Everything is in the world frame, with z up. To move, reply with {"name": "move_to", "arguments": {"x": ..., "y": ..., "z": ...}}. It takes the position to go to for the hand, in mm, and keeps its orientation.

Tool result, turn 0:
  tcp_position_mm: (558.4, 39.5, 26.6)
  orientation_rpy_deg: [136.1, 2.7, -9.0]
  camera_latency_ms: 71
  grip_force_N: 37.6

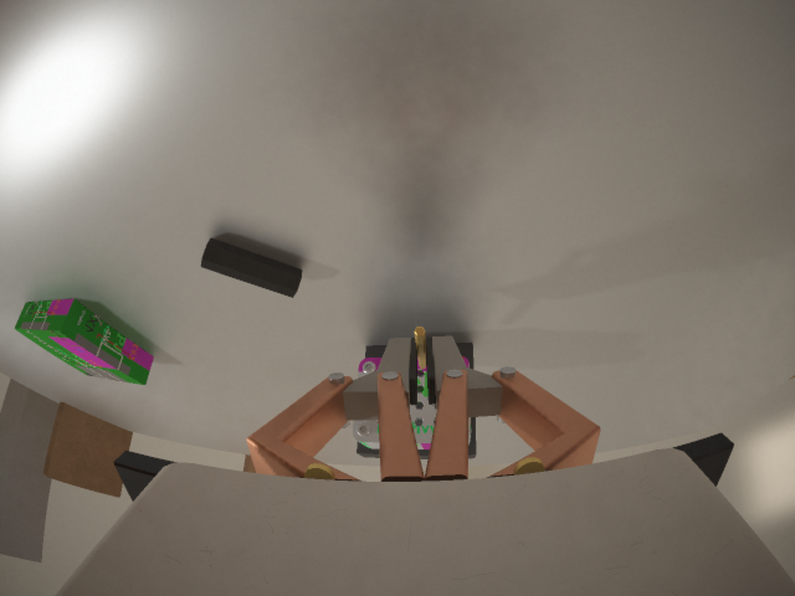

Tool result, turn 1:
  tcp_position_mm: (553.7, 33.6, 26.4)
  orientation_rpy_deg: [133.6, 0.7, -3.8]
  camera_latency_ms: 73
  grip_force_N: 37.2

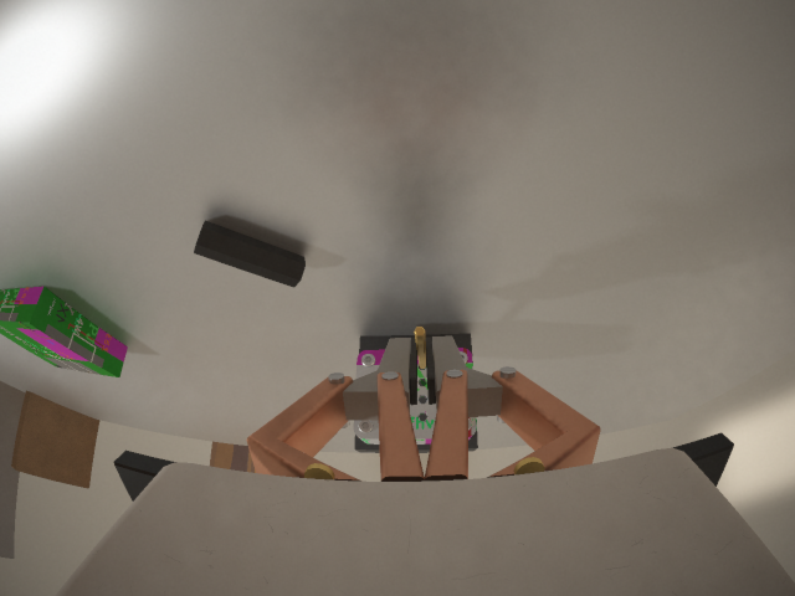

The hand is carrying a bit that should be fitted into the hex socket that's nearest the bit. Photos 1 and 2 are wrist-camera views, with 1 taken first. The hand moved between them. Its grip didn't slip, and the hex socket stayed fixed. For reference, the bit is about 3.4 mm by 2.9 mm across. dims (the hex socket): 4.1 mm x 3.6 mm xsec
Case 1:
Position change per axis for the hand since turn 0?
(-4.7, -5.9, -0.2)
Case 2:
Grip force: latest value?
37.2 N
